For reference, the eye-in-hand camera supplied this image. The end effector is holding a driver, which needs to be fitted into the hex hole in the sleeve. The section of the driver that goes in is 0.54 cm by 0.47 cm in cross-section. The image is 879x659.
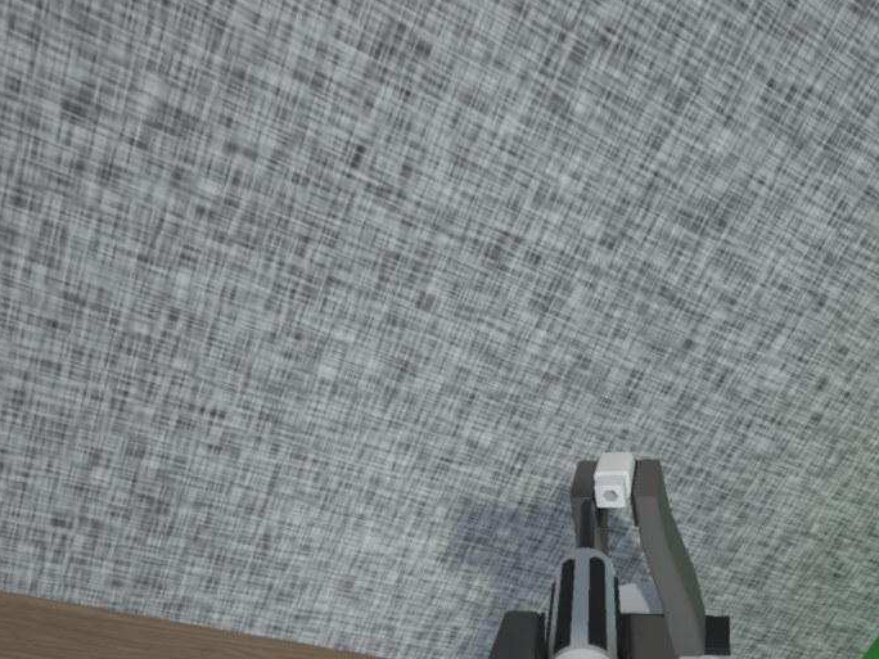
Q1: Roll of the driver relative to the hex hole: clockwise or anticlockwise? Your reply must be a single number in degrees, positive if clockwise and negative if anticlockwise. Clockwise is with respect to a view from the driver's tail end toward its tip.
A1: 8
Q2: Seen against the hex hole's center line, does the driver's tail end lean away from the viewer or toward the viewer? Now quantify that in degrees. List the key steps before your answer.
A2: Tip at (587, 504)
50 mm back along its center line: (586, 564)
If it were straight, that would be at (562, 591)
The difference has a component of 28.0 px toward the viewer
At about 2.26 px/mm, that's 28.0 / 2.26 = 12.4 mm
Its tail end leans asin(12.4 / 50) = 14° that way, so its tip points away from the viewer
Answer: Toward, 14 degrees
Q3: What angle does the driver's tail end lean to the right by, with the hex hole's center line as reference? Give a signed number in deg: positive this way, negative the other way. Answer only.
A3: 6
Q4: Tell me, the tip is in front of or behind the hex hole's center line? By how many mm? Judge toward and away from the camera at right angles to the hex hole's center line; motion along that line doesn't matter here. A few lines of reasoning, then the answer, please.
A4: Tip at (587, 504), hex hole at (609, 496)
Gap along the axis ≈ 5.1 mm
Pushed straight in, it lands at (590, 497)
Its miss has a component of 6.1 px away from the viewer
Scale that way ≈ 2.02 px/mm
Offset = 6.1 / 2.02 = 3.0 mm
Answer: Behind, 3.0 mm
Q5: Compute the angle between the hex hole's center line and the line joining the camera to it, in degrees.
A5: 36 degrees
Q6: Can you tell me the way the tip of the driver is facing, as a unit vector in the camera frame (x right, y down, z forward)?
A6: [0.02, -0.28, 0.96]
